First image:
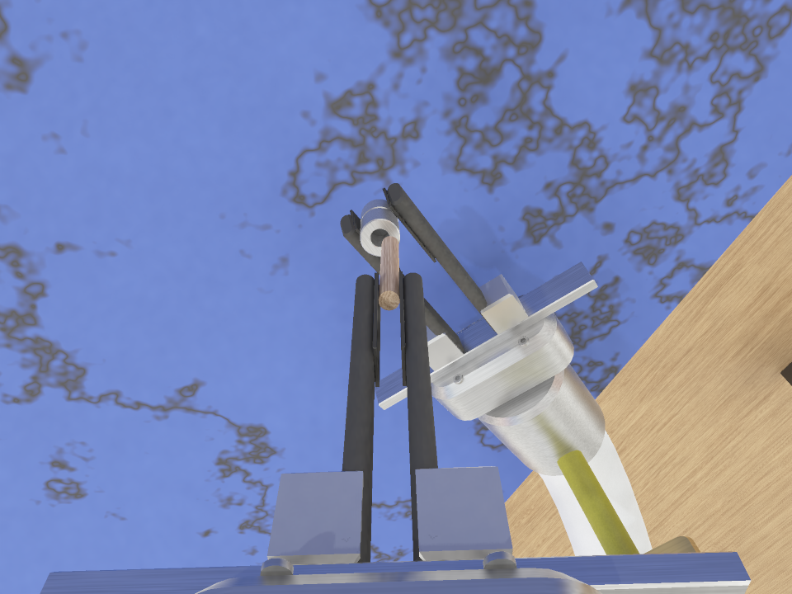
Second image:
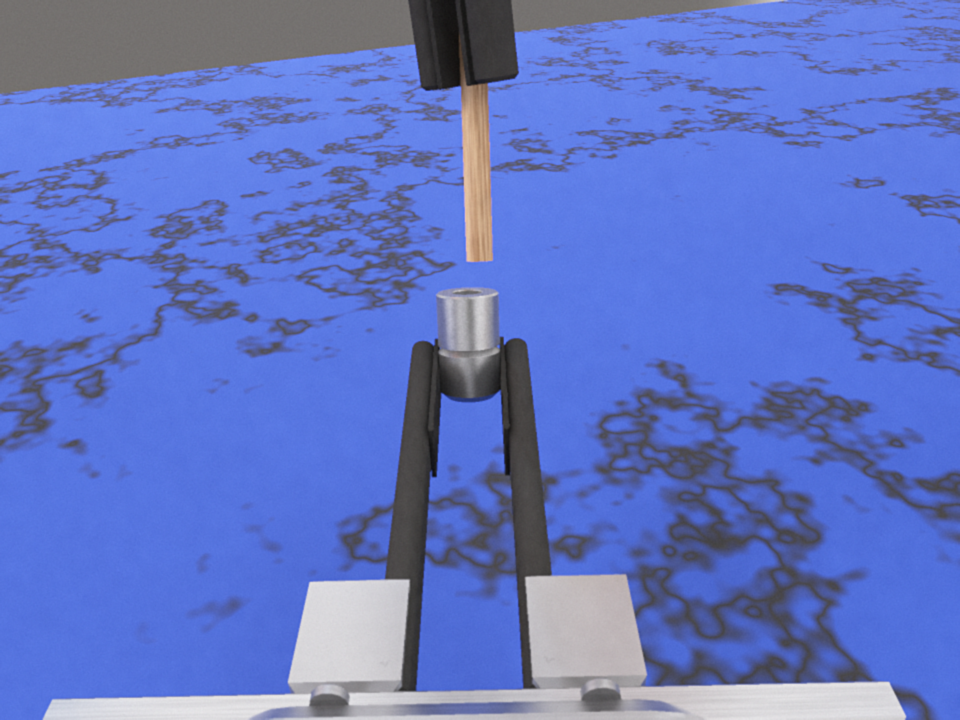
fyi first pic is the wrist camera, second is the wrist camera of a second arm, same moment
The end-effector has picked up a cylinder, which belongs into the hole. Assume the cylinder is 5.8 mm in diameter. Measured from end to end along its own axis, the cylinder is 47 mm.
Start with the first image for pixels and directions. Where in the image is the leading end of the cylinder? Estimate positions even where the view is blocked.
(390,244)
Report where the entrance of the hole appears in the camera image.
(380,238)
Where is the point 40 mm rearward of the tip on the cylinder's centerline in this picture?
(389,290)
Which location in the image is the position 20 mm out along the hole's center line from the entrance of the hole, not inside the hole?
(380,260)
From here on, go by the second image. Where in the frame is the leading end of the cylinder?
(479,260)
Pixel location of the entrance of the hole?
(467,292)
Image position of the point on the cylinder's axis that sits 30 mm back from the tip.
(475,117)
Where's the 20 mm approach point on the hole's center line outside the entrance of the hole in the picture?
(464,200)
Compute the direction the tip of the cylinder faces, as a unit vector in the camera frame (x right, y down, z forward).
[0.03, 0.98, 0.19]
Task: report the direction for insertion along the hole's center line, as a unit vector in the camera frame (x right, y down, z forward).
[0.03, 0.97, 0.25]
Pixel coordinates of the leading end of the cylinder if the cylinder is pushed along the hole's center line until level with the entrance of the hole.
(480,292)
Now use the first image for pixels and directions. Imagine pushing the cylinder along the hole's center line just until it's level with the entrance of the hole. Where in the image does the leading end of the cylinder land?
(389,236)
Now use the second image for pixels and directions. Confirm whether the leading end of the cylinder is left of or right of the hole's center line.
right
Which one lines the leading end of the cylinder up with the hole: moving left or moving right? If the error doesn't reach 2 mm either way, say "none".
left
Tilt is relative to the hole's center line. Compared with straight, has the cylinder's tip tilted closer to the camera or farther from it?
Closer to the camera.
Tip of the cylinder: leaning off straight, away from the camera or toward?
Toward
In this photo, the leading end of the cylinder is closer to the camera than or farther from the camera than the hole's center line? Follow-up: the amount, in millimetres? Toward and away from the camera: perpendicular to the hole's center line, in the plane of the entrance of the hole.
closer, 1.5 mm
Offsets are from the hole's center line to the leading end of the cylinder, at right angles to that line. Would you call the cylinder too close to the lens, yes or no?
Yes
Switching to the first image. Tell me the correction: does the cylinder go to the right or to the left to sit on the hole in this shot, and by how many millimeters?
To the left, 3.3 millimeters
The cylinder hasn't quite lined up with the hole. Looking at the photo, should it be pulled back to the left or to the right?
It should be pulled back to the left.
